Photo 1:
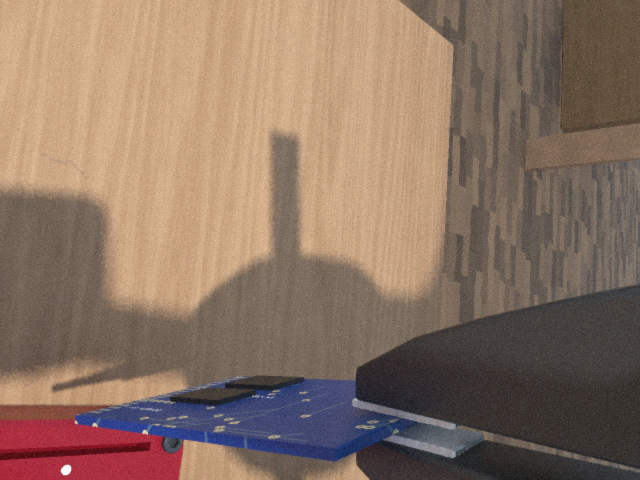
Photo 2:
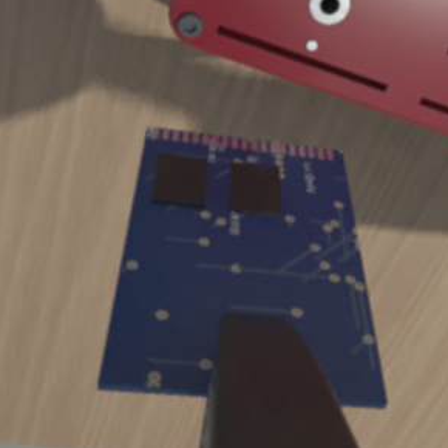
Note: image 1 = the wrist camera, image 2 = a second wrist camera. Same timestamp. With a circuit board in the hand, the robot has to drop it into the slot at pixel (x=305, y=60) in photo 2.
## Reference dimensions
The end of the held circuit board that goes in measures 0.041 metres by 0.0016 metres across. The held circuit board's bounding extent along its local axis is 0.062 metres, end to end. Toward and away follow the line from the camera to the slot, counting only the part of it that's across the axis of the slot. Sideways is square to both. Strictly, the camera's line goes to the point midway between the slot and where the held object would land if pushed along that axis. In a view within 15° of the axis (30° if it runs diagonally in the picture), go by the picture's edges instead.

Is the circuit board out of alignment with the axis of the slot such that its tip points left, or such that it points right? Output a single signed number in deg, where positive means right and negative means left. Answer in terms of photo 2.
2
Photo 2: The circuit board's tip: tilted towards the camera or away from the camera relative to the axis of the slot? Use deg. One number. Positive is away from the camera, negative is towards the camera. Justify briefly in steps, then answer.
If it were straight, the circuit board would be seen about 30° from end-on
It's seen about 35° from end-on
Its rear end leans 35 - 30 = 5° away from the camera, so its tip points towards the camera
So: -5
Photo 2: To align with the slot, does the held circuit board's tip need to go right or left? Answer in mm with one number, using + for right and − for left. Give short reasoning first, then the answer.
Tip at [246, 141], slot at [305, 60]
Gap along the axis ≈ 18.7 mm
Pushed straight in, it lands at [243, 100]
Its miss has a component of 66.4 px left
Scale that way ≈ 4.4 px/mm
Offset = 66.4 / 4.4 = 15.1 mm
So: 15.1
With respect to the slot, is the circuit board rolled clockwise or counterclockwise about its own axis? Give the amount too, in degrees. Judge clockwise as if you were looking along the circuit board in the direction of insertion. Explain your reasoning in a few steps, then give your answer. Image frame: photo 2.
Across its tip, its midline runs from [147, 128] to [340, 153]
Matched to the slot, that would run from [151, 111] to [334, 168]
So it's rolled about 12° counterclockwise
So: counterclockwise, 12°
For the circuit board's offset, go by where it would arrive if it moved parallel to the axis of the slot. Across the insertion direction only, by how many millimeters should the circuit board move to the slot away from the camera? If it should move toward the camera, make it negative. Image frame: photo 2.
-7.7 mm
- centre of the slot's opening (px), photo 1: [69, 451]
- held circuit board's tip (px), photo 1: [166, 397]
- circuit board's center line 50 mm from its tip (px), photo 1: [356, 411]
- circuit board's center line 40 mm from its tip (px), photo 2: [246, 282]
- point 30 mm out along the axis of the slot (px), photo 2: [320, 125]
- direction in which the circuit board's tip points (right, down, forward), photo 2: [-0.05, -0.63, 0.78]
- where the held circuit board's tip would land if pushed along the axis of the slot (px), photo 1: [118, 385]
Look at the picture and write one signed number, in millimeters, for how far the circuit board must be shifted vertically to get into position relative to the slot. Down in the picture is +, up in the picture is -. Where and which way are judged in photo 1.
+16.1 mm
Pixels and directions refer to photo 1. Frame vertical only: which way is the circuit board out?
Toward the top
